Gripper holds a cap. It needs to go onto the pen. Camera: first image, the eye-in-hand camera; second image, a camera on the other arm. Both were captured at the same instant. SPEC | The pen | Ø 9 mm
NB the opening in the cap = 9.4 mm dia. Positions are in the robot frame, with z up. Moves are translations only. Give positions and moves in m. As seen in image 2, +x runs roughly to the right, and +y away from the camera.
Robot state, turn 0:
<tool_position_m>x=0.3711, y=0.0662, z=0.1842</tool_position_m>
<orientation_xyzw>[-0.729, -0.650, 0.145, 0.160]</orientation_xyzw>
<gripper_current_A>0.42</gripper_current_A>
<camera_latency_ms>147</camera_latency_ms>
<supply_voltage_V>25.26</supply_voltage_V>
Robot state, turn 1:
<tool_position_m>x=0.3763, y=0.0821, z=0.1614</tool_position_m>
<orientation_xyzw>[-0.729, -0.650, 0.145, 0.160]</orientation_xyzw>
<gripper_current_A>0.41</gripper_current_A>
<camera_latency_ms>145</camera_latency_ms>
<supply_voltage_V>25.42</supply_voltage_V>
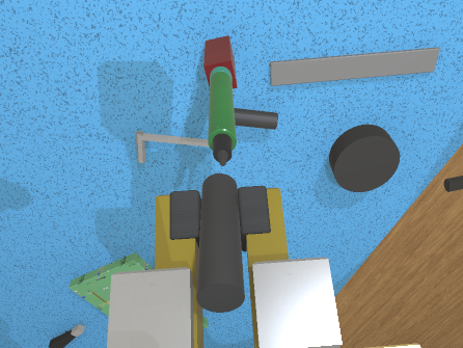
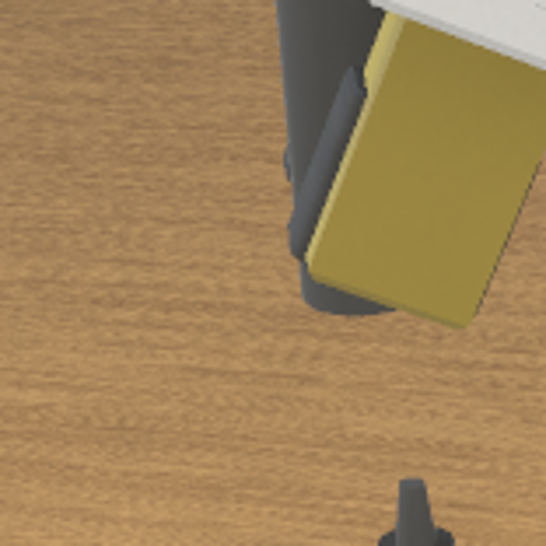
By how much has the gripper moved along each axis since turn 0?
x=0.0052, y=0.0159, z=-0.0228

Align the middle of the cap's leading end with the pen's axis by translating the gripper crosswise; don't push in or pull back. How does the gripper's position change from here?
x=0.0035, y=0.0006, z=0.0000
